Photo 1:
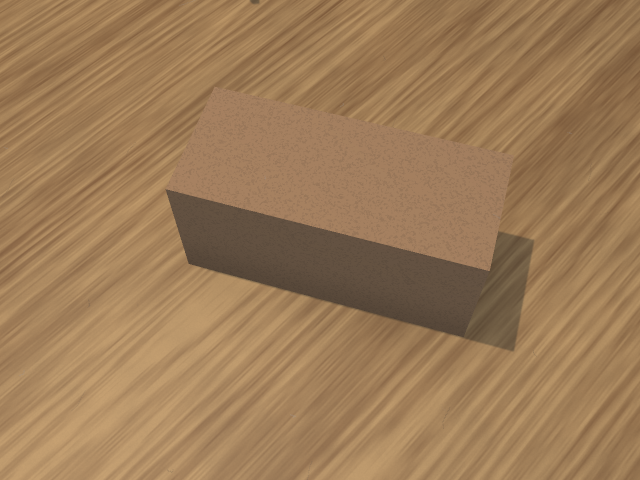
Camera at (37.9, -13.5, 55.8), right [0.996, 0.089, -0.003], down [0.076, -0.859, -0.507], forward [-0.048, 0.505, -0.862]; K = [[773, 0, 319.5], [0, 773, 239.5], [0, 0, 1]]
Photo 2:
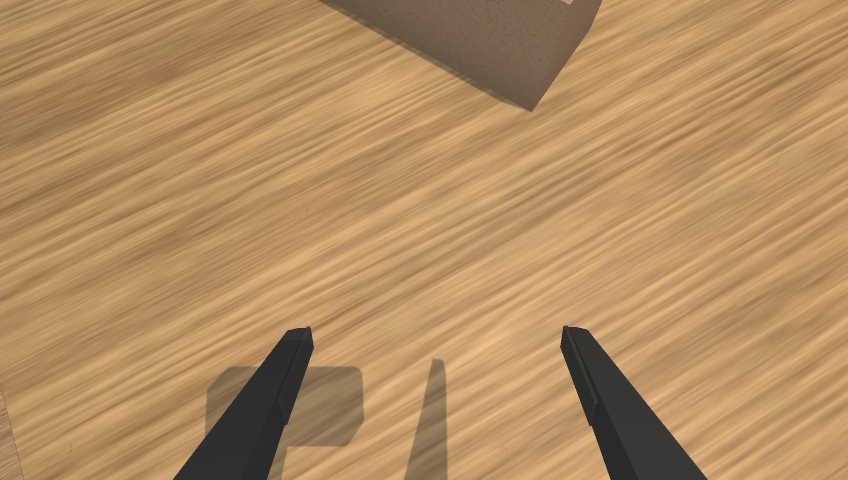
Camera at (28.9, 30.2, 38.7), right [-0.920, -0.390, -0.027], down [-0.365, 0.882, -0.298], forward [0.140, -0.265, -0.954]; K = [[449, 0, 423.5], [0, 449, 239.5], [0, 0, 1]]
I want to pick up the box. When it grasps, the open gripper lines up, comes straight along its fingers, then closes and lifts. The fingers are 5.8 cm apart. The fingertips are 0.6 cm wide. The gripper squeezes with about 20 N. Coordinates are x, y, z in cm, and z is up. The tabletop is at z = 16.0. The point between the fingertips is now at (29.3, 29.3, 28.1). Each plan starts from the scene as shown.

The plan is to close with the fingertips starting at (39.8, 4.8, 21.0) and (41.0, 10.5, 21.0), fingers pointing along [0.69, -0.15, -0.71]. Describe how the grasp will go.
A finger hits the box on the way in.

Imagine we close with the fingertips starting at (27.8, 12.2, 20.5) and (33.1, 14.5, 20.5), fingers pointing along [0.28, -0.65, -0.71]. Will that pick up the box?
No.
